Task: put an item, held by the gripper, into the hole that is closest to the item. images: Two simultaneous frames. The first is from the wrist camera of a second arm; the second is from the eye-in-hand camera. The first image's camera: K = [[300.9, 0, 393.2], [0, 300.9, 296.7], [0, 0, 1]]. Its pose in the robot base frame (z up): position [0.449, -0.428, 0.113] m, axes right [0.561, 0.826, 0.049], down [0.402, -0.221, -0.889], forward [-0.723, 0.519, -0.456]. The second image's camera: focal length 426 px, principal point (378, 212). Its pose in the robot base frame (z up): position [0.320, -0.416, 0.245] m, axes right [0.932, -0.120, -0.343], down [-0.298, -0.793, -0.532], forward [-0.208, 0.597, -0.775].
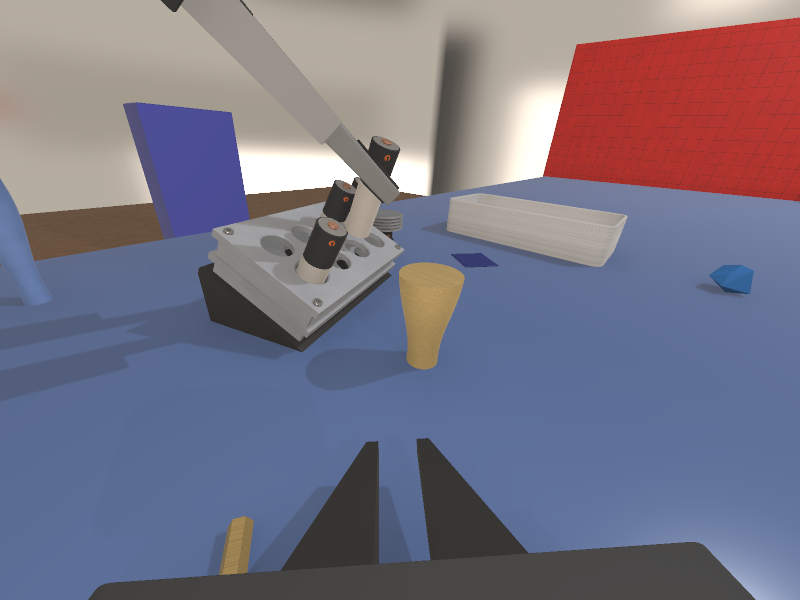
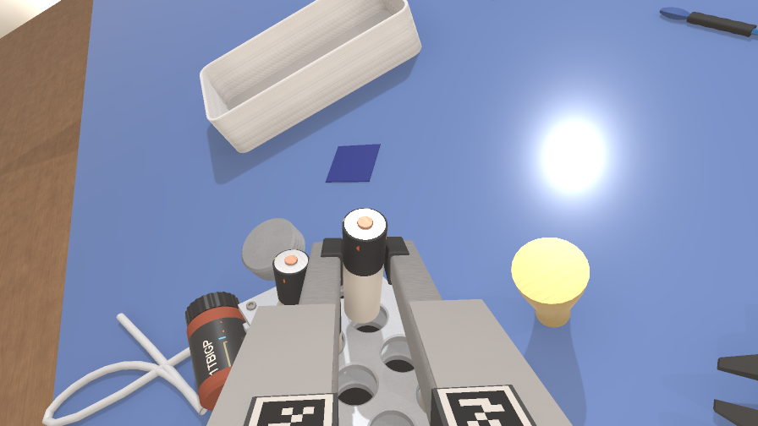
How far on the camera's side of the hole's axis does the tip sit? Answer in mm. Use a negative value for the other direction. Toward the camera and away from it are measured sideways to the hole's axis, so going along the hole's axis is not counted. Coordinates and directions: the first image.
-0.3
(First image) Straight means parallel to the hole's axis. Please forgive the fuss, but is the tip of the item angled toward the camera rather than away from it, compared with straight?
No
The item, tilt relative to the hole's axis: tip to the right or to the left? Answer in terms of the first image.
Right
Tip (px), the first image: (357, 231)
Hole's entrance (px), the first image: (357, 247)
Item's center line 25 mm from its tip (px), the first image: (367, 201)
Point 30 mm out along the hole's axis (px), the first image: (374, 215)
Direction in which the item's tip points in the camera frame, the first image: [-0.35, 0.67, 0.65]
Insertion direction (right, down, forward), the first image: [-0.47, 0.68, 0.56]
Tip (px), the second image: (361, 307)
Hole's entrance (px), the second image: (368, 315)
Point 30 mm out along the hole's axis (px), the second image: (369, 277)
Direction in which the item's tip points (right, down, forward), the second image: [-0.05, 0.68, 0.73]
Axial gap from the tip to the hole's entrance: 12.2 mm
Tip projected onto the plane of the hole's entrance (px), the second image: (361, 322)
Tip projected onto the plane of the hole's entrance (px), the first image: (350, 243)
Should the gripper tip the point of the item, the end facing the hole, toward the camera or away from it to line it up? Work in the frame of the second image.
Toward the camera
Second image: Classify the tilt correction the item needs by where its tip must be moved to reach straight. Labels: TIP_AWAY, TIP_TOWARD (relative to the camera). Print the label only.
TIP_TOWARD
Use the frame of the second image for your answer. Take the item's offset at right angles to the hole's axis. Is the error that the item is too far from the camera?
No
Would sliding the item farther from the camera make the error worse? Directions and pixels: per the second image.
No
